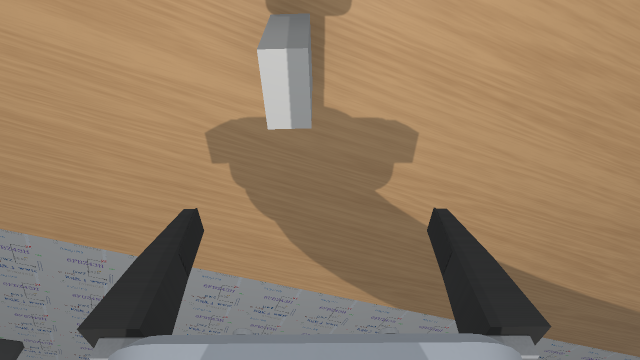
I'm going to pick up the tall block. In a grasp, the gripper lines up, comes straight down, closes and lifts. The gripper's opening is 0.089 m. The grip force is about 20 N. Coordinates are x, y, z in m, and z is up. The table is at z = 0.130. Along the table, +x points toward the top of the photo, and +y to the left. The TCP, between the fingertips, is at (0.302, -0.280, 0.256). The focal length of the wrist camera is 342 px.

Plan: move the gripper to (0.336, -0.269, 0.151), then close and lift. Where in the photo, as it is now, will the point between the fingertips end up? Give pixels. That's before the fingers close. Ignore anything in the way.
(296, 41)

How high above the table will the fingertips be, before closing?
0.021 m

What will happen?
It's held firmly, and lifts cleanly.

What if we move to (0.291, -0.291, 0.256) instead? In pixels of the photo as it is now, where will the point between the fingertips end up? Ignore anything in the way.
(344, 237)

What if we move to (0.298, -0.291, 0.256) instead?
(343, 226)

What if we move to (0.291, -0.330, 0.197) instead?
(409, 153)

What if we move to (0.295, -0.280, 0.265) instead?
(318, 247)
